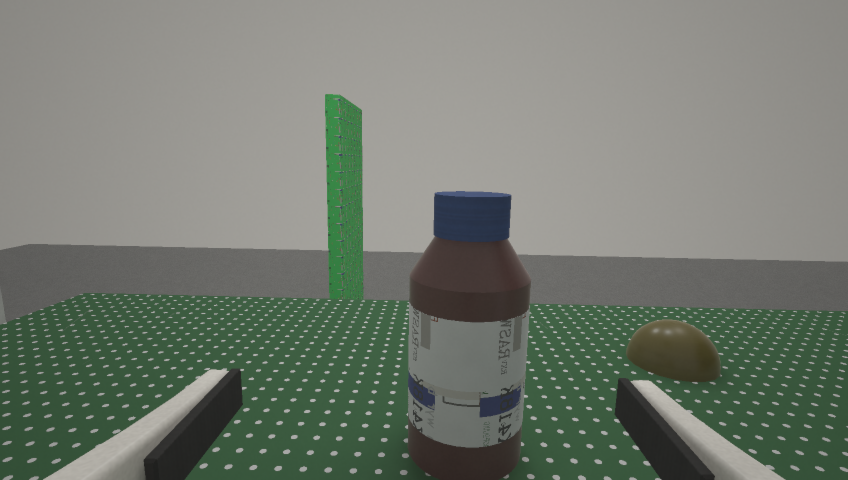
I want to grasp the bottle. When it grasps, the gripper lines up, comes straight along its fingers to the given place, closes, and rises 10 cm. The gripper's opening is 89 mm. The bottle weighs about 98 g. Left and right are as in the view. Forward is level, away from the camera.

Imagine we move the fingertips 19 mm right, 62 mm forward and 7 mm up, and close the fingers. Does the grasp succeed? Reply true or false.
true
